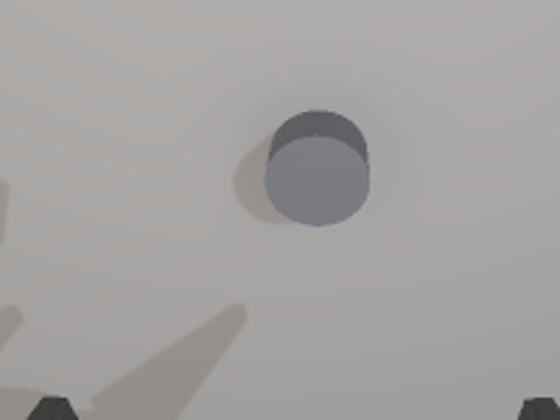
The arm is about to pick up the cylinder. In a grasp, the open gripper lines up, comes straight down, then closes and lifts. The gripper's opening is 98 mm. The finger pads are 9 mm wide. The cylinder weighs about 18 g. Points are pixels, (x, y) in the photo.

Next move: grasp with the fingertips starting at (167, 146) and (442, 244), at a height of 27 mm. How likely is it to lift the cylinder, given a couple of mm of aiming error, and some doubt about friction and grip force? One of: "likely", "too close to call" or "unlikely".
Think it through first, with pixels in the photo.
Way in: clear.
Between the pads: nothing. They close 6 mm short of it.
Answer: unlikely
